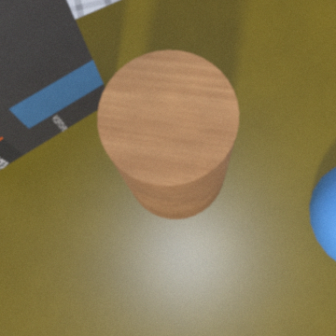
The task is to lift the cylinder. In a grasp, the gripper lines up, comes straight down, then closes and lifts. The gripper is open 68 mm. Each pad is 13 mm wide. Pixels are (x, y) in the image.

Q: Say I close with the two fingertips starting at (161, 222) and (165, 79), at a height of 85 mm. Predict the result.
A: A finger hits the cylinder on the way in.
